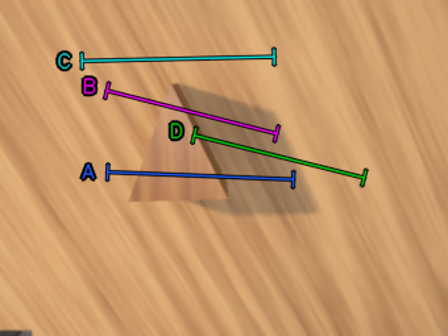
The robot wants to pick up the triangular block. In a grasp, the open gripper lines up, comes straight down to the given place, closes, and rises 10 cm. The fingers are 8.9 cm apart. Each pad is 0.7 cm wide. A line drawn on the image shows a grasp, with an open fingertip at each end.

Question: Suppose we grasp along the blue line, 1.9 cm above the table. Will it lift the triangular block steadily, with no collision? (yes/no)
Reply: yes
